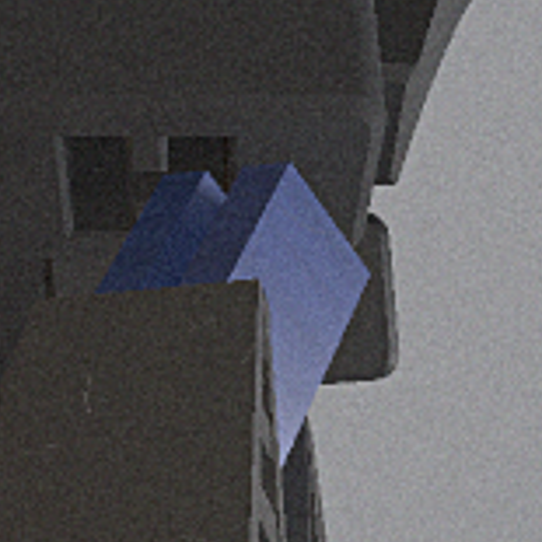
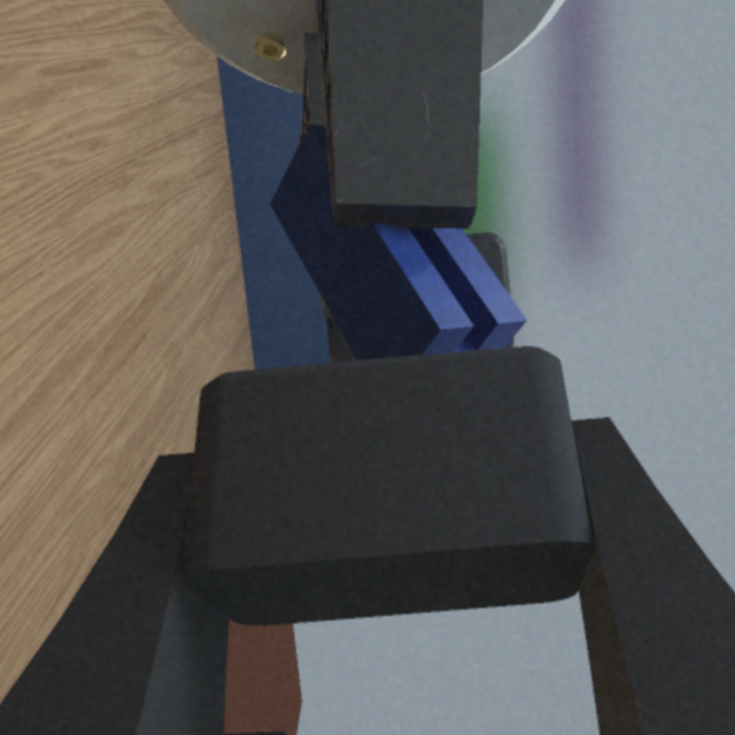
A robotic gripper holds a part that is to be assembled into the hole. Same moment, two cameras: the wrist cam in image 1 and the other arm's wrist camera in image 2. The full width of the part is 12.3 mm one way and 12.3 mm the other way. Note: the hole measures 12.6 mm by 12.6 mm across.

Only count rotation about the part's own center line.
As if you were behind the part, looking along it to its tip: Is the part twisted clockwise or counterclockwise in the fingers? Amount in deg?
25 degrees counterclockwise

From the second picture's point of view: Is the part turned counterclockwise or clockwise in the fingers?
clockwise

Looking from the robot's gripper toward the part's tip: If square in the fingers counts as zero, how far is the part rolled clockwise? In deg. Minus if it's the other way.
-25
